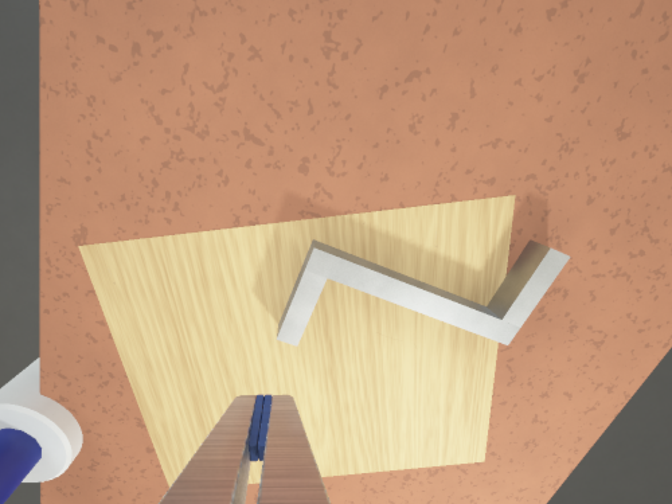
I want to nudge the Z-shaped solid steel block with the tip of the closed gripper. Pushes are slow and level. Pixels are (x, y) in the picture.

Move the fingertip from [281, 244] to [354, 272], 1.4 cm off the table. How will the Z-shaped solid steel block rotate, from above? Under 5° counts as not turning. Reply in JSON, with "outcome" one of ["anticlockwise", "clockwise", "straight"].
{"outcome": "straight"}

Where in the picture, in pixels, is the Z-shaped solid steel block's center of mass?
[412, 293]

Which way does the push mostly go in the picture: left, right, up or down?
right
